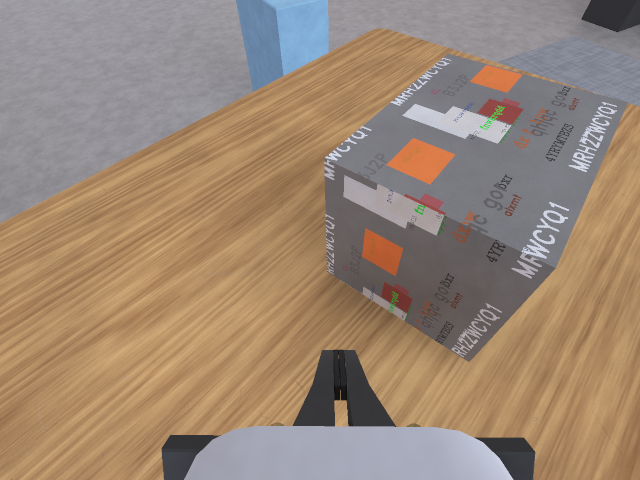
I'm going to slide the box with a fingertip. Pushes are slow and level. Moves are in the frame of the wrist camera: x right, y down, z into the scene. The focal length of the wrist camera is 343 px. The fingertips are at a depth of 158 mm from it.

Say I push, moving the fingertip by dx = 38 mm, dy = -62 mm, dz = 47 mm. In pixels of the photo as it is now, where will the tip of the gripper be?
(397, 225)

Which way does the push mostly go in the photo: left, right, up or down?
up

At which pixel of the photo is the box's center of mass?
(457, 197)

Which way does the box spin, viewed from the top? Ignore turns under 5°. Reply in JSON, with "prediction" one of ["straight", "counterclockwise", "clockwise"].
{"prediction": "clockwise"}

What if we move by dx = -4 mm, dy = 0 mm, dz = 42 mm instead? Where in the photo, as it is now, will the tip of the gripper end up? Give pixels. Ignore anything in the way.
(328, 331)

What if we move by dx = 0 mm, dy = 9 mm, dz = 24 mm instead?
(335, 356)

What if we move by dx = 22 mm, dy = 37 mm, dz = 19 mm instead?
(378, 415)

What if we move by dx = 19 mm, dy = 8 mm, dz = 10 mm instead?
(375, 364)

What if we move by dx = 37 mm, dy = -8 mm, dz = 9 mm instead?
(412, 332)

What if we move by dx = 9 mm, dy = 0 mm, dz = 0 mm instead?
(357, 355)

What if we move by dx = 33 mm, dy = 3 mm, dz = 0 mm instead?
(409, 362)
